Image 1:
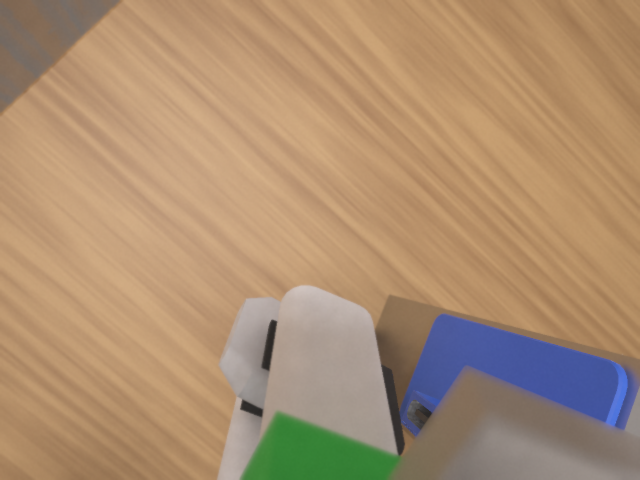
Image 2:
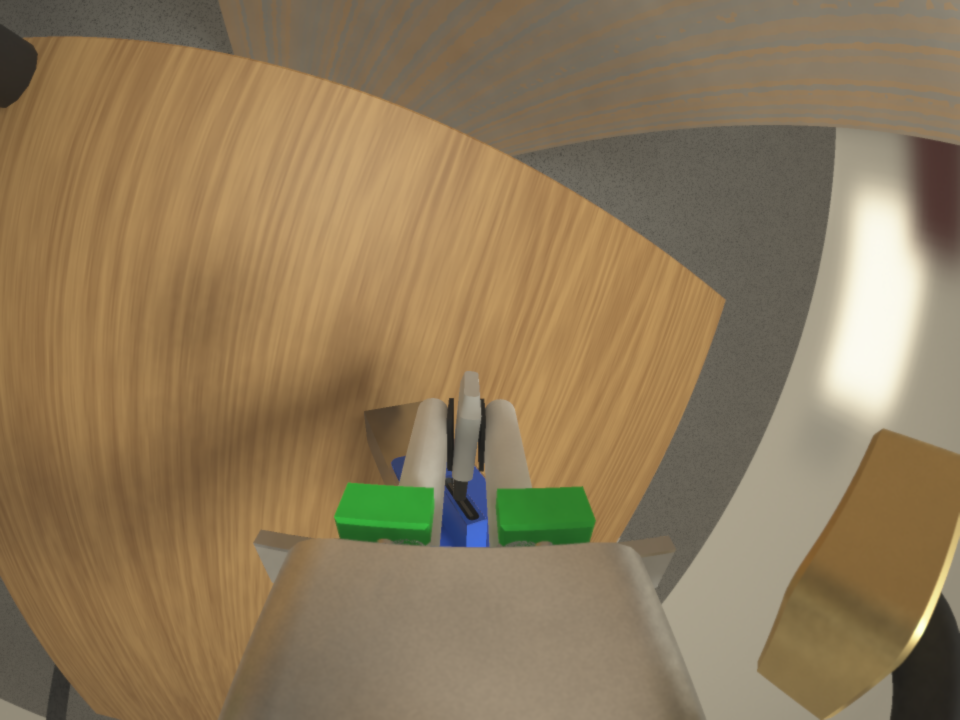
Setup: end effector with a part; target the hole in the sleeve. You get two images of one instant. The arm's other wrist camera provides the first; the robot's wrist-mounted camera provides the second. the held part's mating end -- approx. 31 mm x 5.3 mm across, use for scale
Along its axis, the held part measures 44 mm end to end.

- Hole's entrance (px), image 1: [430, 425]
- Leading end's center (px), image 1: [392, 410]
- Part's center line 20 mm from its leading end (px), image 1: [323, 374]
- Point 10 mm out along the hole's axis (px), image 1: [395, 411]
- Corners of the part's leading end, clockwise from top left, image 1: [392, 366], [406, 448], [393, 465], [381, 380]
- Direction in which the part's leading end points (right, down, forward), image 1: [0.86, 0.48, 0.16]
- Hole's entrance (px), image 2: [459, 497]
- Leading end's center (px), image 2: [459, 478]
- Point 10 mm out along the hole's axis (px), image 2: [459, 480]
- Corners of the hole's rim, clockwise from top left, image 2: [441, 479], [452, 476], [481, 517], [469, 521]
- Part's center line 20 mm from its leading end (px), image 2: [464, 438]
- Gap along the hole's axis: 10.8 mm
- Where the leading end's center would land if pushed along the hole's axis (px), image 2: [459, 497]
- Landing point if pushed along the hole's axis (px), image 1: [430, 425]
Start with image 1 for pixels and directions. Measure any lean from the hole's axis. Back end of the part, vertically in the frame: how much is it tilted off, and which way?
5°, up
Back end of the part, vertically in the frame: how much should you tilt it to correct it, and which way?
5°, down
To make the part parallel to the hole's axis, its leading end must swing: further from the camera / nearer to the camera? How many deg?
1 degree nearer
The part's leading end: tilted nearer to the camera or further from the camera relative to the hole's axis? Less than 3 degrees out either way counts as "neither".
neither
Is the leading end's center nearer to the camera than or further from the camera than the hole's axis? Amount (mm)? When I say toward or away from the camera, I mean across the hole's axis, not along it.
0.1 mm further
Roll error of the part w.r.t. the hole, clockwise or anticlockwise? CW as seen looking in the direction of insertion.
Clockwise
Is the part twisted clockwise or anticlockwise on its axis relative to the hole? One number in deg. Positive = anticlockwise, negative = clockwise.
-25
